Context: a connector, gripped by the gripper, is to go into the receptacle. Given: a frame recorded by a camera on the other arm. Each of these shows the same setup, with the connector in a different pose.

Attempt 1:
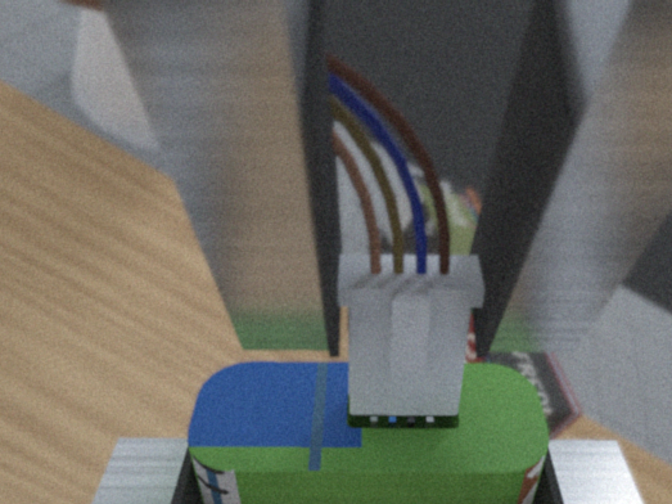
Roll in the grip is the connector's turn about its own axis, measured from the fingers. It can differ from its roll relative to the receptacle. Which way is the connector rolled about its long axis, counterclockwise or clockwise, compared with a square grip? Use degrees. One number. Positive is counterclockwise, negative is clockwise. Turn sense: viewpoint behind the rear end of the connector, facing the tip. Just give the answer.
0
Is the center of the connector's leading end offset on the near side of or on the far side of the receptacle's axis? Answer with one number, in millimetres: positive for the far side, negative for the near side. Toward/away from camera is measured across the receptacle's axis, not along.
0
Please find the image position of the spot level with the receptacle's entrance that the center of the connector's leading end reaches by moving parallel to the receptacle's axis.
(402, 409)
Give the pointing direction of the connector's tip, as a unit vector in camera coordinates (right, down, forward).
[-0.01, 0.77, 0.64]

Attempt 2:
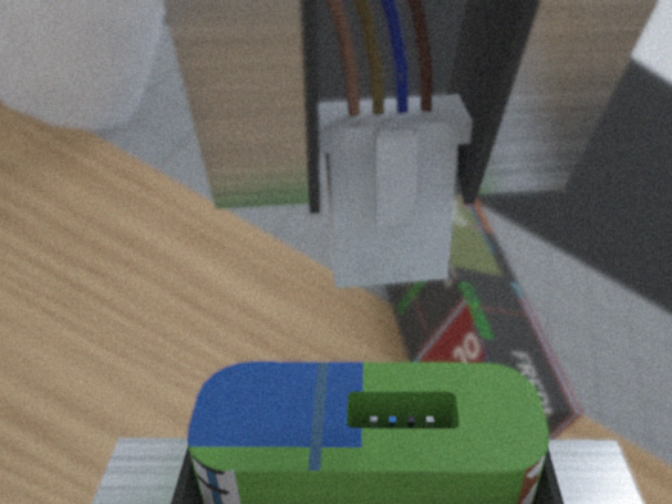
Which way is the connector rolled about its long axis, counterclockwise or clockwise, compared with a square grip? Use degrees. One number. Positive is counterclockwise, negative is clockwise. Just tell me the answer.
0
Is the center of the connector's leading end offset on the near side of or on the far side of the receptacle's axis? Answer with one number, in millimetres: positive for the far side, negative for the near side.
6
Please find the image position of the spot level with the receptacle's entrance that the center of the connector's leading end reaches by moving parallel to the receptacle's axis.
(385, 369)
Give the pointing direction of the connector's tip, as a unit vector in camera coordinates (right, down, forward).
[0.00, 0.75, 0.66]

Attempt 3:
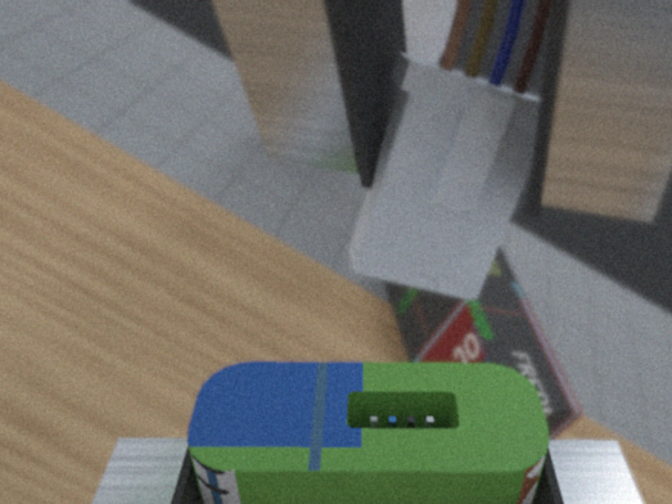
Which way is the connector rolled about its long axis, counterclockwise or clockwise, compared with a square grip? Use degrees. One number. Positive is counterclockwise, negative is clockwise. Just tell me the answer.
26
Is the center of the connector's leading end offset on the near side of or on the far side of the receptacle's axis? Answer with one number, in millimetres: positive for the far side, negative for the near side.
-2
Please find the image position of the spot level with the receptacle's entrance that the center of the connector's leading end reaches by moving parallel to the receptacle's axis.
(402, 423)
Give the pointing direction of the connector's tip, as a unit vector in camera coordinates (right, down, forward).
[-0.30, 0.86, 0.41]

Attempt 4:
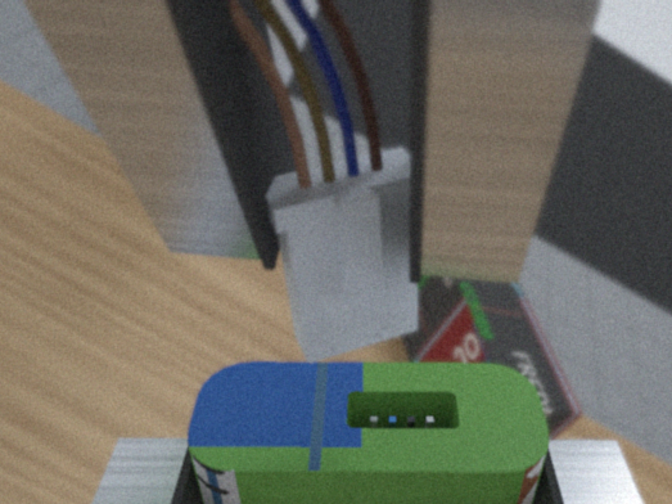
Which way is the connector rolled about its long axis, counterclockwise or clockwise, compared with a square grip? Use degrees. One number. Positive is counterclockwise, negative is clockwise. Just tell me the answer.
29
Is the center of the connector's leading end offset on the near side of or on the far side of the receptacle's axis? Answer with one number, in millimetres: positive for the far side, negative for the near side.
0
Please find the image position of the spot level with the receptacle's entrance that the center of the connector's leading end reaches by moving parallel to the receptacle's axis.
(357, 409)
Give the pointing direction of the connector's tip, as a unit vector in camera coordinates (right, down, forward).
[0.05, 0.77, 0.64]

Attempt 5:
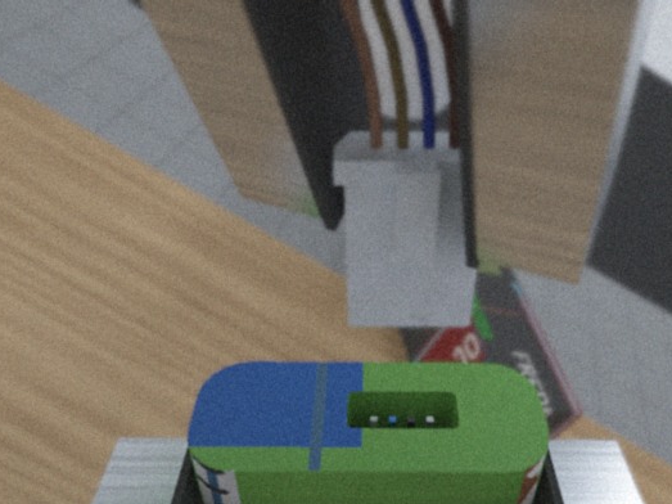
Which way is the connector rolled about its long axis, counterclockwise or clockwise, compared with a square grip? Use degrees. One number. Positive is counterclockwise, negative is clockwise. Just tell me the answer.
24
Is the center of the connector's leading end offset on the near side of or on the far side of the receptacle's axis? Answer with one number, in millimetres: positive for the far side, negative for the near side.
0
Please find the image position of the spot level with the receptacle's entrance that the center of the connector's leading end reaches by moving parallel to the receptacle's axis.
(402, 408)
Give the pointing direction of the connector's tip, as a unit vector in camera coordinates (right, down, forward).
[-0.01, 0.77, 0.64]

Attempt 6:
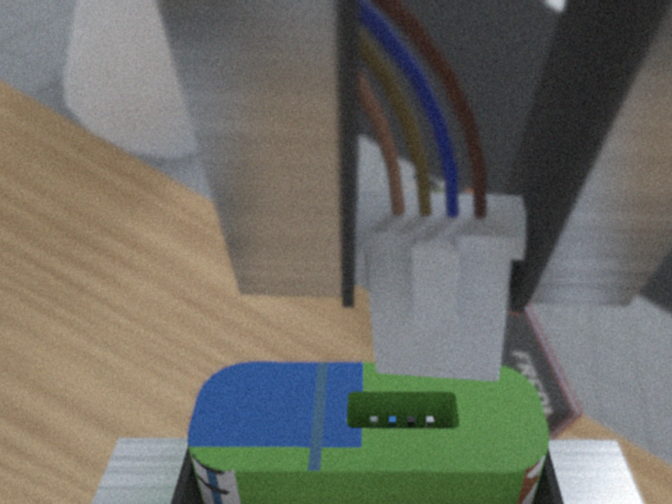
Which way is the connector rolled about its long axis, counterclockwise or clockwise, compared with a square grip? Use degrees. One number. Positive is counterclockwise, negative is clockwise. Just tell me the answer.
-8
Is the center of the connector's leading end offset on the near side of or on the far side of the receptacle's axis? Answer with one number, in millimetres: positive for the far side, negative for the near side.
-3
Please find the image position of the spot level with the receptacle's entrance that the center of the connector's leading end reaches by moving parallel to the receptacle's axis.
(430, 434)
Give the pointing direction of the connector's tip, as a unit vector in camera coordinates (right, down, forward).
[0.06, 0.70, 0.71]

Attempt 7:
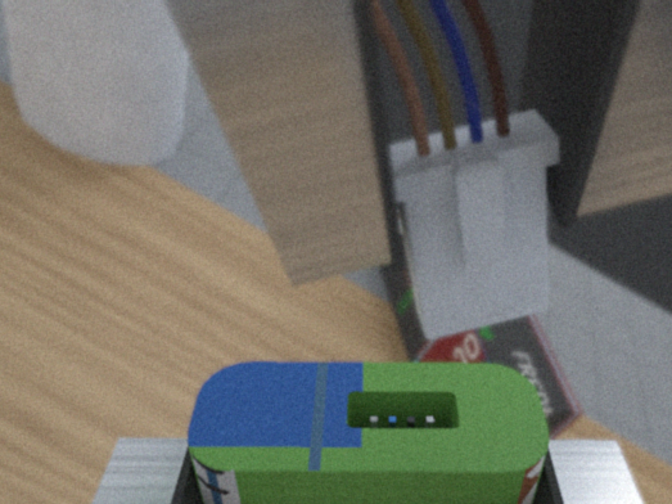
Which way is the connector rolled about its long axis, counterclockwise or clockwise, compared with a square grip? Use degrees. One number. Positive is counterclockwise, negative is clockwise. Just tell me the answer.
0
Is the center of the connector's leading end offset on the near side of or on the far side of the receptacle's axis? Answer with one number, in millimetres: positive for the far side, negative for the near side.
-1
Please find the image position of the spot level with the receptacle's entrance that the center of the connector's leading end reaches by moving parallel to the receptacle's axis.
(465, 420)
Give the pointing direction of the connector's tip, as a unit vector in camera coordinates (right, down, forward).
[0.18, 0.74, 0.65]

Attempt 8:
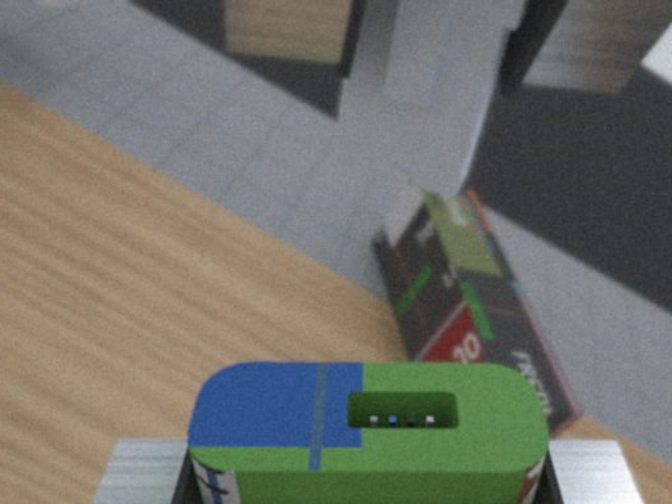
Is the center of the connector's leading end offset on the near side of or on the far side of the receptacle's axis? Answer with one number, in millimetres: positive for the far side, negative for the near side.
5
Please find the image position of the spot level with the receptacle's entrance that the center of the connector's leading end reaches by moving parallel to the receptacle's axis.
(392, 377)
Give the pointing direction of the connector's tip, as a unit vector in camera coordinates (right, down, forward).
[-0.16, 0.69, 0.70]
